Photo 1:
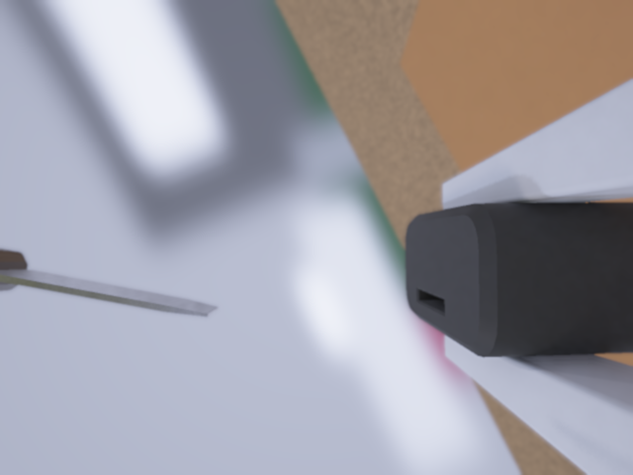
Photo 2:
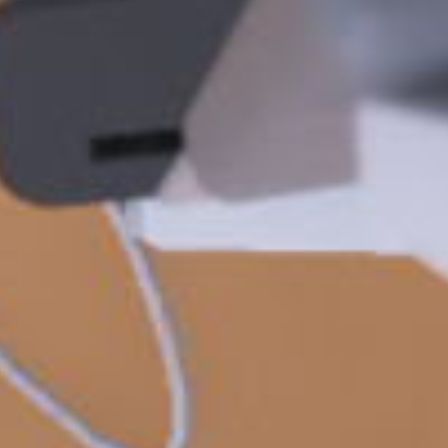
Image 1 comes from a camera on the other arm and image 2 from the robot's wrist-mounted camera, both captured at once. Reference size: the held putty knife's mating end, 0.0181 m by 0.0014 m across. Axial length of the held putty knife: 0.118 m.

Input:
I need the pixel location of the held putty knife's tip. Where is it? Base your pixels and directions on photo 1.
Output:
[213, 311]

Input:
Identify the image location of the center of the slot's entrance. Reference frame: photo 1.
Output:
[429, 300]

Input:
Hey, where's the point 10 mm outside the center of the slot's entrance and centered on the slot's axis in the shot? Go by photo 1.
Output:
[386, 301]

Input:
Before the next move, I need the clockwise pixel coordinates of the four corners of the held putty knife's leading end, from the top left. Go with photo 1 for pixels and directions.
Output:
[208, 313], [219, 306], [218, 309], [207, 317]

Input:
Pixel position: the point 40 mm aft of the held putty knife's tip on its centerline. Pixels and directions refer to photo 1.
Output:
[25, 276]

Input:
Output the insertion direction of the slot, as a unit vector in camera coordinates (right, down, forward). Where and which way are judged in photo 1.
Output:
[1.00, -0.01, 0.05]

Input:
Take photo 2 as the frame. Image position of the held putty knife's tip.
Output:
[243, 190]

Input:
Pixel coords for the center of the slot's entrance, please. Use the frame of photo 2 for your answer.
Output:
[169, 141]

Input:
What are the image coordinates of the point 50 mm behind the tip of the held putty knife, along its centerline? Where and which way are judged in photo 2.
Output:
[307, 129]

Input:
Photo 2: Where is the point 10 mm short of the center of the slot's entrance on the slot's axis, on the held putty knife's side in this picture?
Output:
[177, 148]

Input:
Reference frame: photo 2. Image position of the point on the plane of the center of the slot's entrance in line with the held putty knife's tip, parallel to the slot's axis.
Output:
[196, 146]

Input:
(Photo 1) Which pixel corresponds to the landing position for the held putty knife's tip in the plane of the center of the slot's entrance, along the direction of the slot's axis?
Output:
[433, 306]

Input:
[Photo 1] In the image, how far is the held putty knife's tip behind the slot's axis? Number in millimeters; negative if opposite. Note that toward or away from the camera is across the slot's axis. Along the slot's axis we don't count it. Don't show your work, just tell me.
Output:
-3.0

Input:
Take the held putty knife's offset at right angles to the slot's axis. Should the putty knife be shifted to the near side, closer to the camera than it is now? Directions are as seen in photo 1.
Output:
No

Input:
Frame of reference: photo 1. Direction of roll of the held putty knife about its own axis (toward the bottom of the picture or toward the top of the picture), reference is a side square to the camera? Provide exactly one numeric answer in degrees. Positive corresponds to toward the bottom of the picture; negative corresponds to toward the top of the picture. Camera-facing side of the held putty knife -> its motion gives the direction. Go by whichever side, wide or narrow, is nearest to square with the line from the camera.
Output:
7.4

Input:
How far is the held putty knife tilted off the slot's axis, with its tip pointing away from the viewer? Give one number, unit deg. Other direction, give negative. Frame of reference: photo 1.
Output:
2.4

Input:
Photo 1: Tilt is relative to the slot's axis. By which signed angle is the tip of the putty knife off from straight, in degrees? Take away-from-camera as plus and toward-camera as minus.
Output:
+2.4°

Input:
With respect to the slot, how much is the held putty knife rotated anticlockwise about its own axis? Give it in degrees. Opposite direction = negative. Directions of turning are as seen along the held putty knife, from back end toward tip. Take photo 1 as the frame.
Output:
3.8

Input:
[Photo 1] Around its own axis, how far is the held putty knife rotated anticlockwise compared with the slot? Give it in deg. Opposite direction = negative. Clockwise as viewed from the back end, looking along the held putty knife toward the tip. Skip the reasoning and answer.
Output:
3.8

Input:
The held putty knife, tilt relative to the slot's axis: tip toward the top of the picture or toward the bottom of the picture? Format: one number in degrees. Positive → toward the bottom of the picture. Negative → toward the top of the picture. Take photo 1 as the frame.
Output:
11.8

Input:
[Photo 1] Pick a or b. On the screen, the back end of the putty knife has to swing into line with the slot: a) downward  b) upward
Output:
a
